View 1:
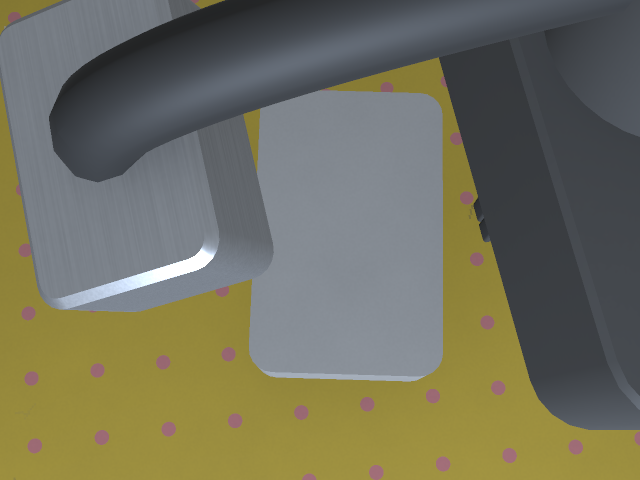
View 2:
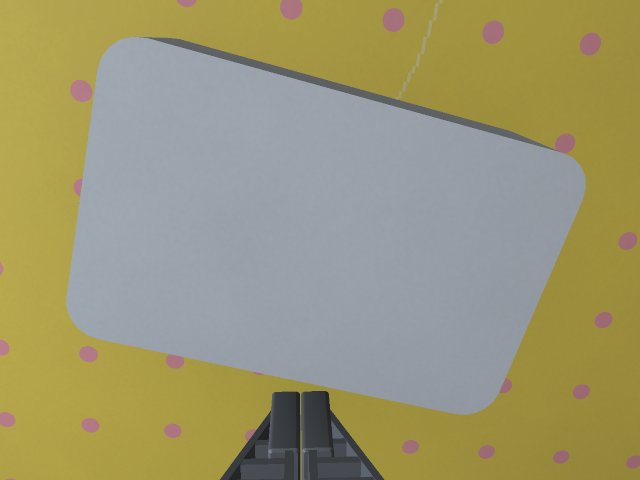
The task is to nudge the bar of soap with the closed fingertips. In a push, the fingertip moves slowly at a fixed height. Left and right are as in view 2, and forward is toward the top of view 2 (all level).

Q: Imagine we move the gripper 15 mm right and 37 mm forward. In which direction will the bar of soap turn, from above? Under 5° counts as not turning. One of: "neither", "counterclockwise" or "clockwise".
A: counterclockwise
